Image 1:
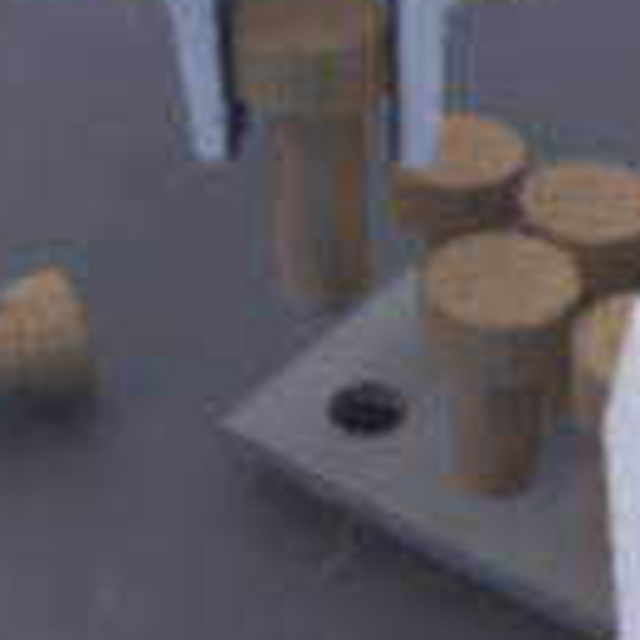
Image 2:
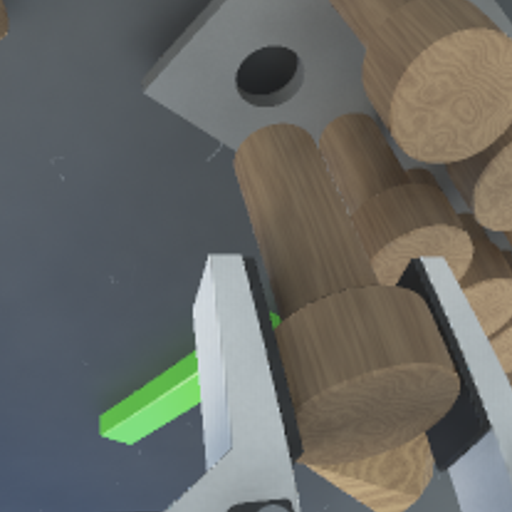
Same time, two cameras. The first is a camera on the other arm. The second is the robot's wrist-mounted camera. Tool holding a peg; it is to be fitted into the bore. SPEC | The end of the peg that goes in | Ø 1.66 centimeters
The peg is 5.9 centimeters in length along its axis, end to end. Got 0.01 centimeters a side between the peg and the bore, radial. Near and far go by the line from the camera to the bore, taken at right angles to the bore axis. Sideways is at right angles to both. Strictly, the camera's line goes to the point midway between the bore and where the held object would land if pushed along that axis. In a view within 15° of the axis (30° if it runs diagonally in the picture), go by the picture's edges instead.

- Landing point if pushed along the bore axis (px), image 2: (240, 75)
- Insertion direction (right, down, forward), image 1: [-0.02, 0.80, 0.59]
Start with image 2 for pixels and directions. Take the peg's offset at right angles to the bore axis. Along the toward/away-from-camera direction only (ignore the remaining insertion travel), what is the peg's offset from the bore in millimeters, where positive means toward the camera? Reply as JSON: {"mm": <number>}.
{"mm": 4}
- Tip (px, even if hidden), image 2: (273, 152)
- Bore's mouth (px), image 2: (270, 77)
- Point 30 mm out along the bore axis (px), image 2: (308, 156)
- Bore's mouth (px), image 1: (368, 408)
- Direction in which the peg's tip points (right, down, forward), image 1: [-0.02, 0.80, 0.59]
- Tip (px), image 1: (326, 294)
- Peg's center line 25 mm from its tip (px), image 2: (308, 244)
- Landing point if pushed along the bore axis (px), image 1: (333, 407)
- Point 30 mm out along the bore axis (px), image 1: (364, 290)
